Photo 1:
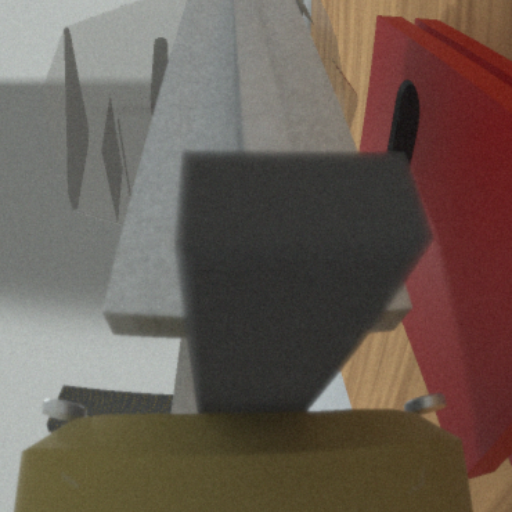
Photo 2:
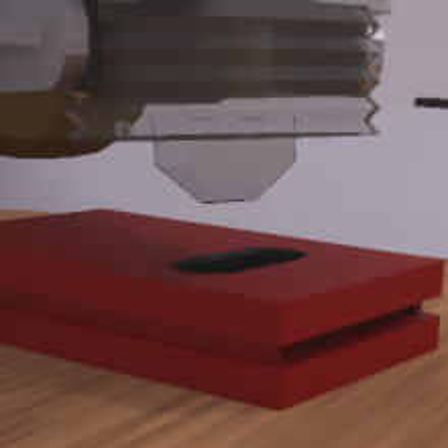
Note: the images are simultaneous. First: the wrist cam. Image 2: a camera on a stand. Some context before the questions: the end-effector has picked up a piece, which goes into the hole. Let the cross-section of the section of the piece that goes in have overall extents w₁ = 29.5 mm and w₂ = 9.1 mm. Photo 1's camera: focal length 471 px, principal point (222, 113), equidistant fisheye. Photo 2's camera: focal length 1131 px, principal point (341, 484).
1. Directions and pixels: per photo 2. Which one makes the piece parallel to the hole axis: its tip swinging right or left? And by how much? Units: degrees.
Left, 3 deg
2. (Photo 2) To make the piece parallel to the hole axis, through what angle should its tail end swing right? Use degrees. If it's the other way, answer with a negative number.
3
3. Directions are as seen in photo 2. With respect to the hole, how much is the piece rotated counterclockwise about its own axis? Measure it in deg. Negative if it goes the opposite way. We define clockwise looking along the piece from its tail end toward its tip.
-18
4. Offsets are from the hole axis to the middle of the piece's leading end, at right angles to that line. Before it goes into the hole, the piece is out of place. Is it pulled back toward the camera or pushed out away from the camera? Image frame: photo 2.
Pulled back
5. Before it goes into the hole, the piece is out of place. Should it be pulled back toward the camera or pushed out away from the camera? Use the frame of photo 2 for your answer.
Pushed out
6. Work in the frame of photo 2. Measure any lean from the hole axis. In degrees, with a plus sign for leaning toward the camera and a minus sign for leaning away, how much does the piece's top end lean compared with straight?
-3°
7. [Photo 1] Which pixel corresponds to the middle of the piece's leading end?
(351, 114)
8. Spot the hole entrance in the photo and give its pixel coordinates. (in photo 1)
(399, 152)
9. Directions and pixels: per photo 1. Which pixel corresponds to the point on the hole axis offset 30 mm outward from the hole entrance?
(275, 152)
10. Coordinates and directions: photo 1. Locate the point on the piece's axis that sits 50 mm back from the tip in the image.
(131, 119)
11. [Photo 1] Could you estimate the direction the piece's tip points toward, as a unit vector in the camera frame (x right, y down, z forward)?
[1.00, -0.02, 0.08]
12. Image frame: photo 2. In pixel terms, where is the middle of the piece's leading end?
(229, 201)
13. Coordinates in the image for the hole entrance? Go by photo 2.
(240, 259)
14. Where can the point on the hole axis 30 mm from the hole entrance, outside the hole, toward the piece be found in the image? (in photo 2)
(243, 100)
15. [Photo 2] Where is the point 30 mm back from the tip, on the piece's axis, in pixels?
(221, 28)
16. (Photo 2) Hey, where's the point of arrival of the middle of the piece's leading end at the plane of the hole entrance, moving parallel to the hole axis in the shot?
(228, 267)
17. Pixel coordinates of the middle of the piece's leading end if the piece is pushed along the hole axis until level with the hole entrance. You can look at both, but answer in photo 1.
(400, 114)
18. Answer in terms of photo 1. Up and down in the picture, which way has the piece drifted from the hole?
Up
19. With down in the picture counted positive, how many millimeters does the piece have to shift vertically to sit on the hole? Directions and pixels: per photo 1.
9 mm
